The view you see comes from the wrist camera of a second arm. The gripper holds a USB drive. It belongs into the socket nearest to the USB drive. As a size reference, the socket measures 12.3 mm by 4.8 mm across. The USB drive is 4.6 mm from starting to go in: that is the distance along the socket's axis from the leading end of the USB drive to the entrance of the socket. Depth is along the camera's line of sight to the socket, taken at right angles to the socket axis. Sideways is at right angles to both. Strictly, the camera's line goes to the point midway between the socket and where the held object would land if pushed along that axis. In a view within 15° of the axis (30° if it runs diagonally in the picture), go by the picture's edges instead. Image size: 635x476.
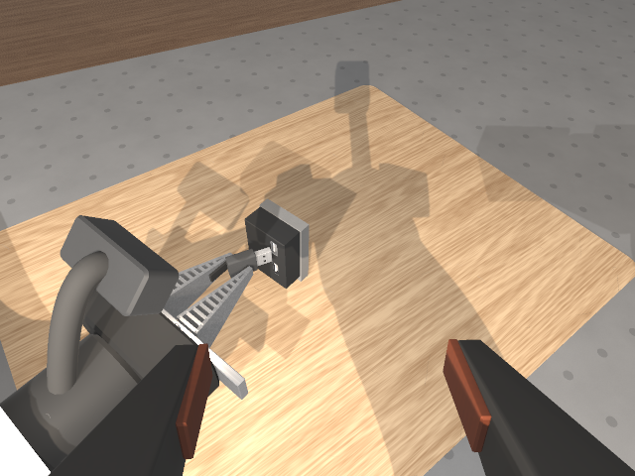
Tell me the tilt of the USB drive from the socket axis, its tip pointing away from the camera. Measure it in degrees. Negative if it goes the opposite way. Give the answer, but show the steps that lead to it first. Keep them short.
If it were straight, the USB drive would be seen about 65° from end-on
It's seen about 80° from end-on
Its back end leans 80 - 65 = 15° farther from the camera, so its tip points closer to the camera
Answer: -15
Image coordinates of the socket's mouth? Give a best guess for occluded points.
(274, 248)
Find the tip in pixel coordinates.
(270, 254)
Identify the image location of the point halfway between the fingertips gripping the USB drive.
(241, 263)
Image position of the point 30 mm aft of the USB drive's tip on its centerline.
(231, 267)
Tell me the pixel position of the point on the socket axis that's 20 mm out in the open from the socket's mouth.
(255, 265)
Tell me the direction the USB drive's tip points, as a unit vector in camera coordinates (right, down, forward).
[0.91, -0.30, 0.28]
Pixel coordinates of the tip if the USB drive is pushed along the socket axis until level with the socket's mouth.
(275, 250)
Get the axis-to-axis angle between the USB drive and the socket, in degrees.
27°
